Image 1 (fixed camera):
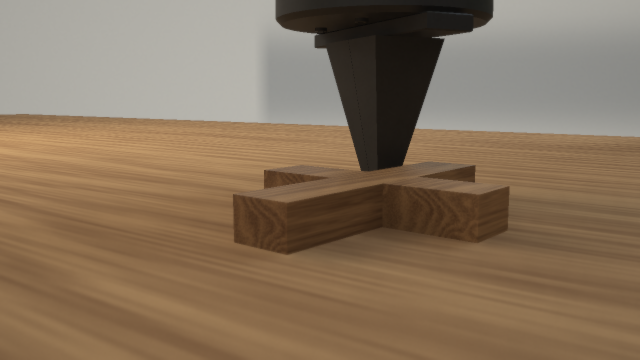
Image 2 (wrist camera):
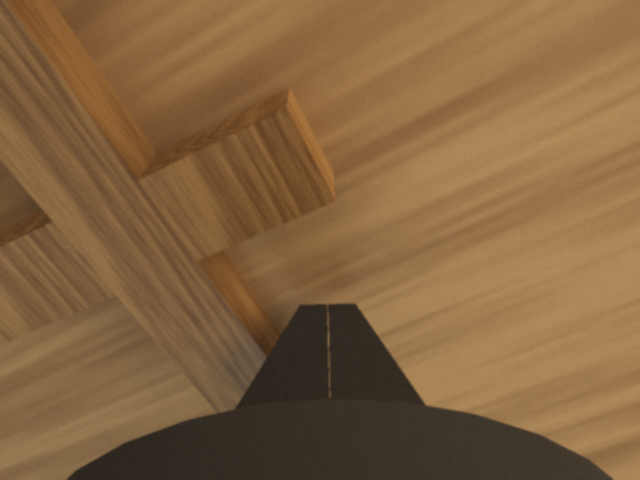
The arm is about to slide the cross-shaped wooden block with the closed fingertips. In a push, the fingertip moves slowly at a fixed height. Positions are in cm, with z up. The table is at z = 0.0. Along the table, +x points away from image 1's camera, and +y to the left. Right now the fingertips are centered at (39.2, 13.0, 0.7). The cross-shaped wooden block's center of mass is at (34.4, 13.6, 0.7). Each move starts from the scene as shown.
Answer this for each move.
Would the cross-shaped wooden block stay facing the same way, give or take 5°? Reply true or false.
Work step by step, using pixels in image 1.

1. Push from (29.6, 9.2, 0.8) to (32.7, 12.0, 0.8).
Center of mass: (374, 197)
Path: (566, 225) to (432, 203)
The line of the push goes through the center of mass.
That leaves almost no lever to turn it.
Answer: true

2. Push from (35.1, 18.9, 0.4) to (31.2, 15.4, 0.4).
Center of mass: (374, 197)
Path: (218, 201) to (321, 225)
Looking along the push, its line passes 3.5 cm right of the center of mass.
Pushing on the right turns it counterclockwise.
Answer: false

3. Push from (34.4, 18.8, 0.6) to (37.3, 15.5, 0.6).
Center of mass: (374, 197)
Path: (219, 199) to (318, 185)
Looking along the push, its line passes 3.4 cm left of the center of mass.
Pushing on the left turns it clockwise.
Answer: false

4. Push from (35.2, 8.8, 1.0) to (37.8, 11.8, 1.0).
Center of mass: (374, 197)
Path: (513, 185) to (413, 175)
Looking along the push, its line passes 3.7 cm right of the center of mass.
Pushing on the right turns it counterclockwise.
Answer: false

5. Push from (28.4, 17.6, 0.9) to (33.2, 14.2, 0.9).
Center of mass: (374, 197)
Path: (228, 234) to (358, 198)
Looking along the push, its line passes 0.2 cm right of the center of mass.
That leaves almost no lever to turn it.
Answer: true
